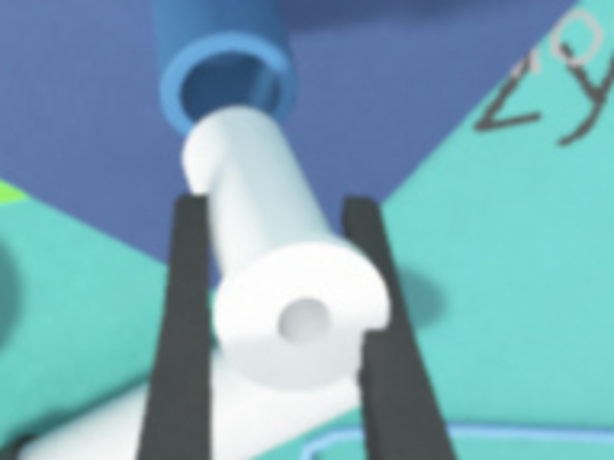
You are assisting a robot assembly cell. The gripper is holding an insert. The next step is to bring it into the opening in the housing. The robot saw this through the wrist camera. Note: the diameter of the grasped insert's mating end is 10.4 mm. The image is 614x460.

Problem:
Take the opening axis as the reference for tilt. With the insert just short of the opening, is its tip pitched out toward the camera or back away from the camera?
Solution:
Back away from the camera
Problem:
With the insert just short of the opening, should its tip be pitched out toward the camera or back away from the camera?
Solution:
Out toward the camera
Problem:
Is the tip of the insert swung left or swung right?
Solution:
It's swung left.
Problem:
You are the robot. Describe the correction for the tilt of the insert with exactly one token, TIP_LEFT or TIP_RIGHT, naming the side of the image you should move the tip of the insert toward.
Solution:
TIP_RIGHT
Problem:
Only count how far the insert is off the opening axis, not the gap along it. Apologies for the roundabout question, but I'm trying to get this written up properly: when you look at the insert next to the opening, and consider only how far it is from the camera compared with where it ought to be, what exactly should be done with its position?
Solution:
Move it closer to the camera
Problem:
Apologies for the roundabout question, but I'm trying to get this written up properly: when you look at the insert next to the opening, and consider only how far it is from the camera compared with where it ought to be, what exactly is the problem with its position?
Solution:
It's too far from the camera
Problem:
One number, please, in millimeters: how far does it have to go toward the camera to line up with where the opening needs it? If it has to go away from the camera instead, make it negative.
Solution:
+3.1 mm
